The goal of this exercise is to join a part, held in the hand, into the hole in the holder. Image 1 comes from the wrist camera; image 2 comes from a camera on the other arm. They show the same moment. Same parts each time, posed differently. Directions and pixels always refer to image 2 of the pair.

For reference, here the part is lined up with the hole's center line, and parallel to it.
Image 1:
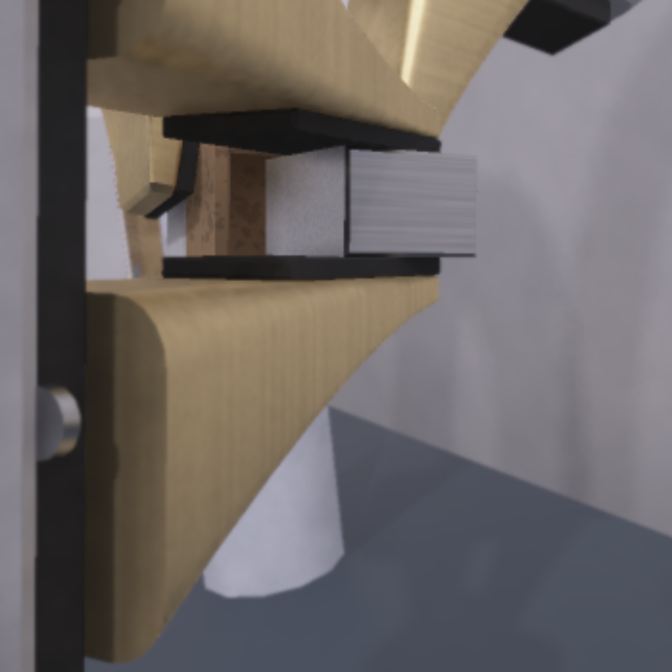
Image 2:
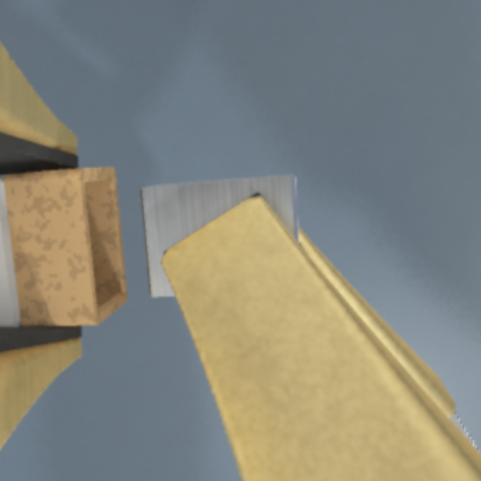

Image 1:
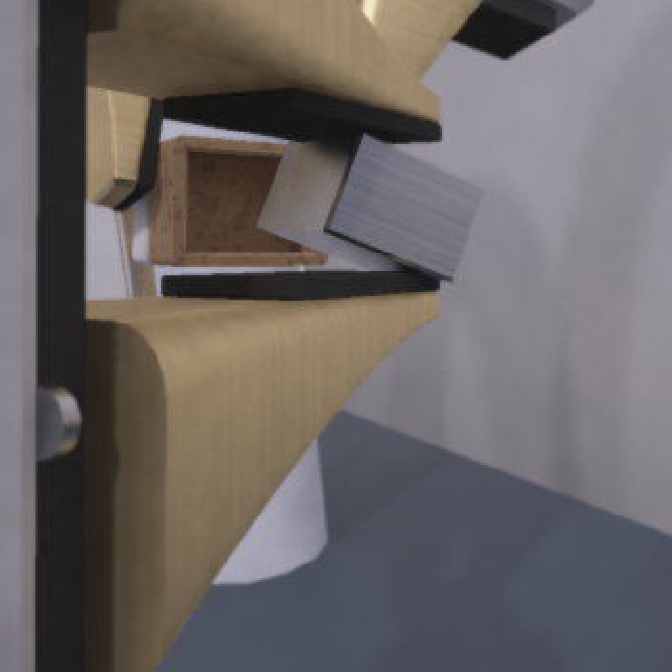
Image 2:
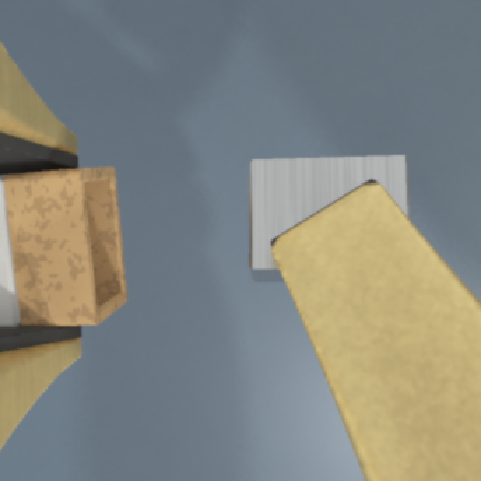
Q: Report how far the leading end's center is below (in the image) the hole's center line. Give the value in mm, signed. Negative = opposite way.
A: -1.5
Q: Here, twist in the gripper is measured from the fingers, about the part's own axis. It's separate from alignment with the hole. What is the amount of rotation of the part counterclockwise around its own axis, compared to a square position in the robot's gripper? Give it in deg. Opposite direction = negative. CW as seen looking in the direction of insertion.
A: -20
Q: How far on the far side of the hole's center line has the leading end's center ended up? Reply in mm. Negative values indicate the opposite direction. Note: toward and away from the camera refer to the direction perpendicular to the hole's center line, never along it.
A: +1.1
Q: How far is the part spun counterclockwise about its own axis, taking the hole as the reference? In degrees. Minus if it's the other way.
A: -20
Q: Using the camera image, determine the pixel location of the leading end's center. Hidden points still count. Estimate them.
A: (251, 223)
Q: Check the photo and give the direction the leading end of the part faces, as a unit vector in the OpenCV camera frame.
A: [-0.99, 0.00, 0.15]

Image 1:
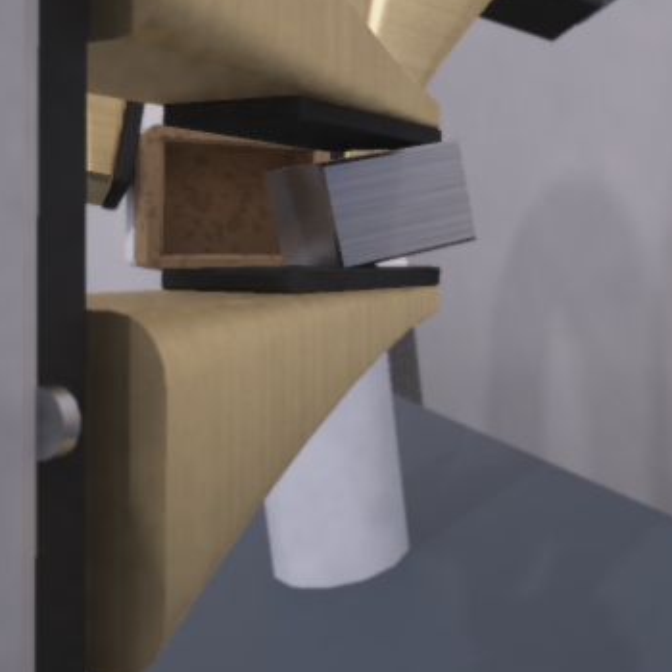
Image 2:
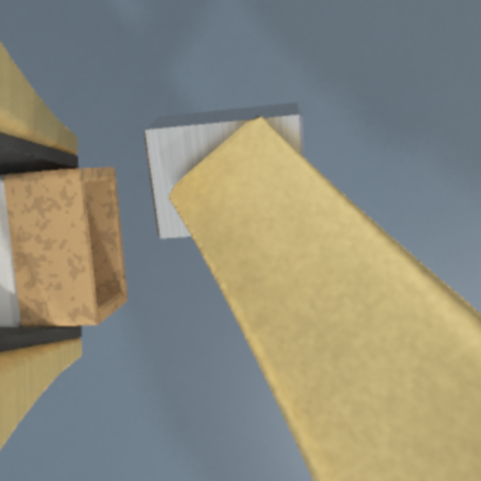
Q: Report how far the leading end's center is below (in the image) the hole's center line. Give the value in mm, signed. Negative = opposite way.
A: -10.3
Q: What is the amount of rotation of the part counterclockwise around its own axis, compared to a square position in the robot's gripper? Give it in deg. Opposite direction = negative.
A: +13
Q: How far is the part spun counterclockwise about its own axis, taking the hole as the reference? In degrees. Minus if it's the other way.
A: +13
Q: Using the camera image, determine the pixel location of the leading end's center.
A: (156, 176)
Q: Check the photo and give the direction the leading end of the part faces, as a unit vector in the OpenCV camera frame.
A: [-0.98, 0.06, 0.17]

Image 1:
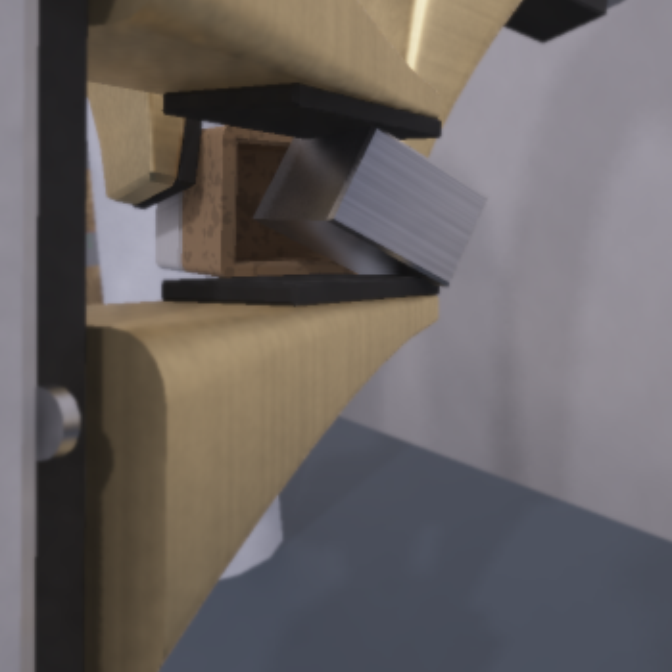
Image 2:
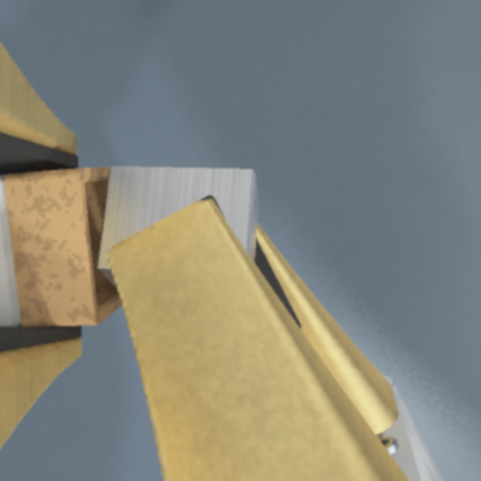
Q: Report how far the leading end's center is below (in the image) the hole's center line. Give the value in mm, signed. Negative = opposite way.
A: -2.0
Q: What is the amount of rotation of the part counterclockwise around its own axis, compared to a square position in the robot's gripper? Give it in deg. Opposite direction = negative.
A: -26
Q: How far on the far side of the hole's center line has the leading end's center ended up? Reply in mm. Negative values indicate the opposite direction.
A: +0.2
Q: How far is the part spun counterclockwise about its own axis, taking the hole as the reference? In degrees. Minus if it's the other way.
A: -26
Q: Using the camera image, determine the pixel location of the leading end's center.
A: (111, 229)
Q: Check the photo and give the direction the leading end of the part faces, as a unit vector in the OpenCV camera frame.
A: [-0.98, -0.05, 0.18]

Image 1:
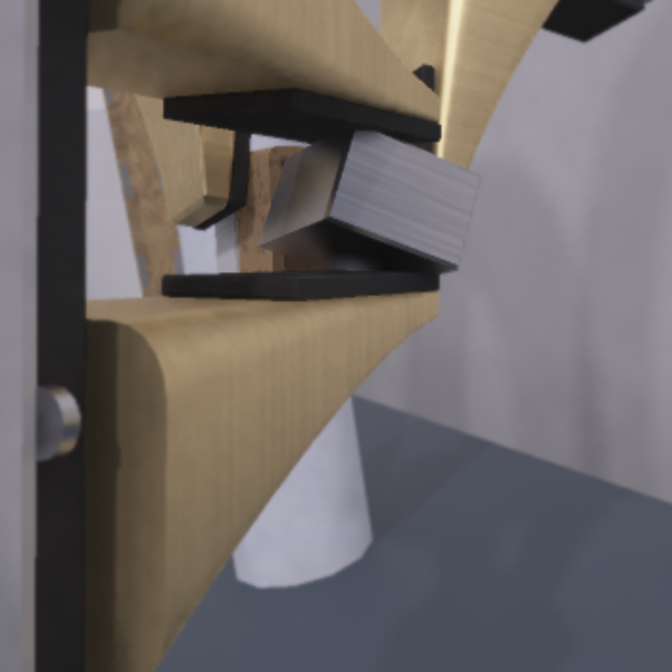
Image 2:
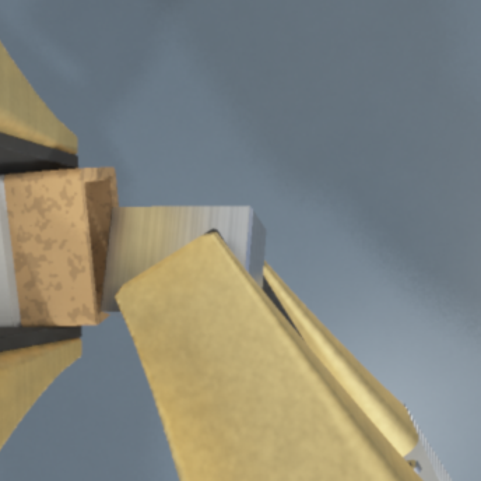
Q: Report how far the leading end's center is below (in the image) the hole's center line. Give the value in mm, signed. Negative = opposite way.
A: +4.5
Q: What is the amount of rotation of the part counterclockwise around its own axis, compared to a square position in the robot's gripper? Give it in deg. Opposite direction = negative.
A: -19
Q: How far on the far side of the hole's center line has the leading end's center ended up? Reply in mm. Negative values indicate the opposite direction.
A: +1.6
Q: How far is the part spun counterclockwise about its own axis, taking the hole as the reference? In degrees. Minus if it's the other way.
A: -22
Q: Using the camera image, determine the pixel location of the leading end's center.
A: (119, 266)
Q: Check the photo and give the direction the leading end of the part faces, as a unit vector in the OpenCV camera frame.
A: [-0.95, -0.03, 0.32]

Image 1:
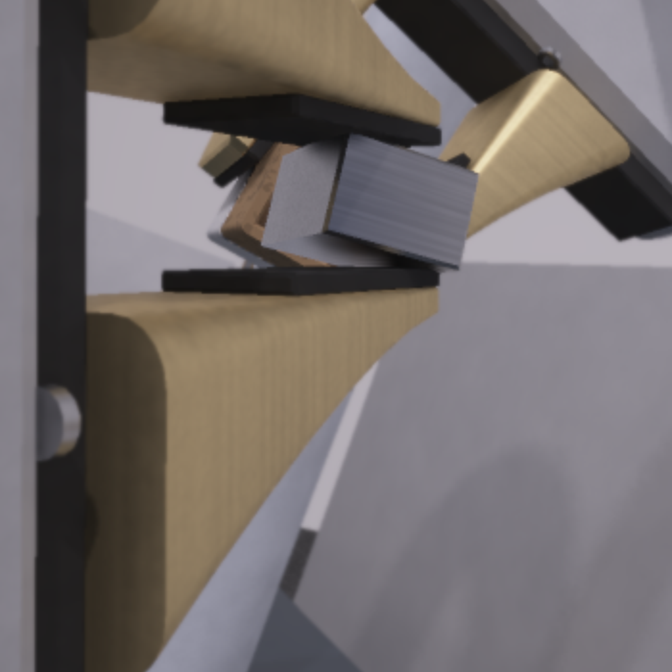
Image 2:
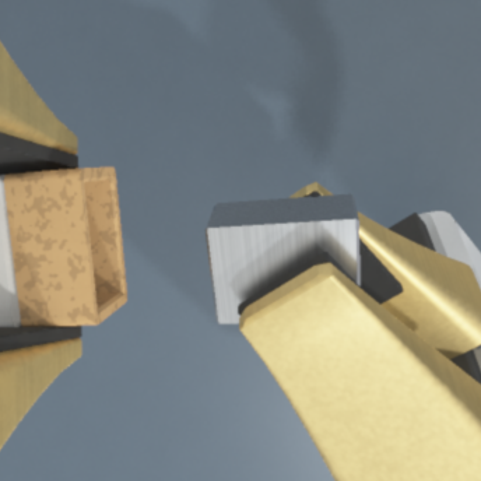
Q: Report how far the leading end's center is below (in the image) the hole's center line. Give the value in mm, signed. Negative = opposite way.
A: +4.8
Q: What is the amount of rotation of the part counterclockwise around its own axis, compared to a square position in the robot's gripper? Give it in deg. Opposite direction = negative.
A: -14
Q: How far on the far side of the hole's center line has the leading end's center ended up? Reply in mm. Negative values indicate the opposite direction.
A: +6.2
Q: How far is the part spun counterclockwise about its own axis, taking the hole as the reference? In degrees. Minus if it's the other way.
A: +15
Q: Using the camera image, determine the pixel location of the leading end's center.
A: (214, 262)
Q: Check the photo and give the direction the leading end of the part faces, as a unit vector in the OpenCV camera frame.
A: [-0.98, 0.04, 0.21]
